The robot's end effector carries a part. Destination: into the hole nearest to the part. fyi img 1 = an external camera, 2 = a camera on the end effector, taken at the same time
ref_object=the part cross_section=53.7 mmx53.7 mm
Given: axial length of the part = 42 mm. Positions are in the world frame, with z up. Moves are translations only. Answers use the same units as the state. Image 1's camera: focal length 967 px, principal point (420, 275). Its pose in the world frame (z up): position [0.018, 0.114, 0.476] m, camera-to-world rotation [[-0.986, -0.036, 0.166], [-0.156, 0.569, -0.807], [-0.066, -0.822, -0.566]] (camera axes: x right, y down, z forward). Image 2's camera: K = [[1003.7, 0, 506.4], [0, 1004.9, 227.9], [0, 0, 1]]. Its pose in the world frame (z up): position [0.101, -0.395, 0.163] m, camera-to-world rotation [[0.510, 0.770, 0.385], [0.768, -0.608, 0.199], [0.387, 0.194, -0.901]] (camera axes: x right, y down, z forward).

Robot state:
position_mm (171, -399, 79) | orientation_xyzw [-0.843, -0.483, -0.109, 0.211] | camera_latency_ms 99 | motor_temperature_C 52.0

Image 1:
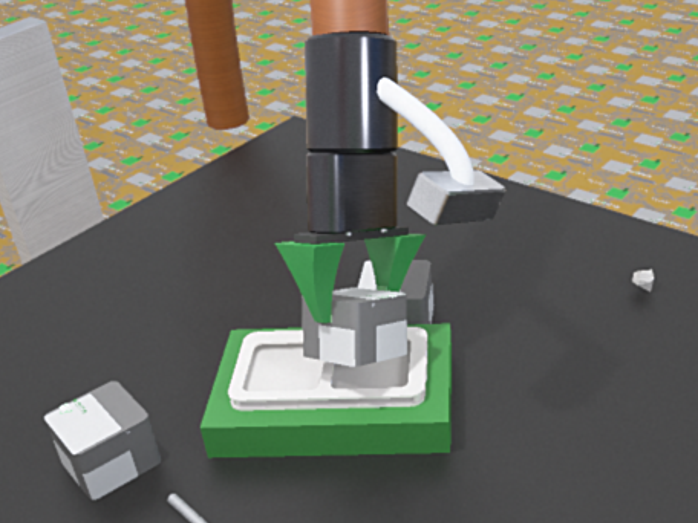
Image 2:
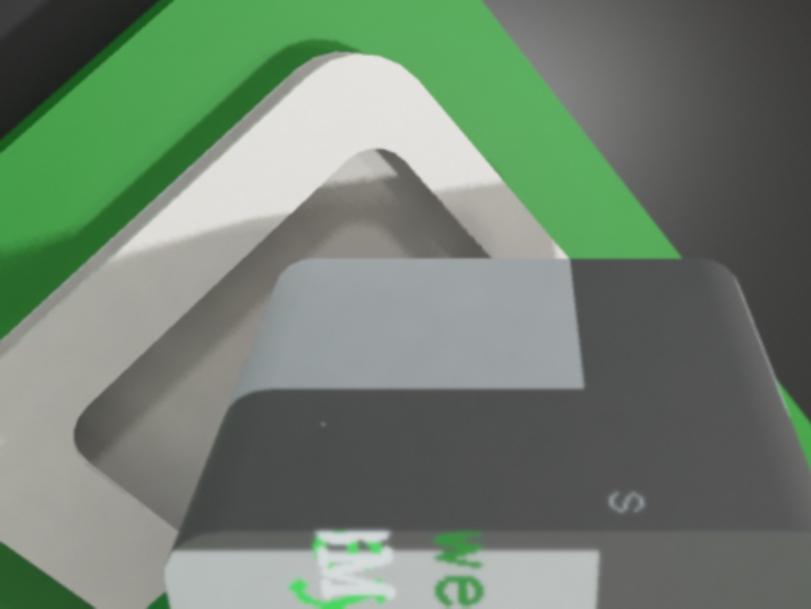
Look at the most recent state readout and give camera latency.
99 ms
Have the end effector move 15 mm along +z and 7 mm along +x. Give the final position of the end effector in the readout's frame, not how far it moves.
(178, -399, 94)
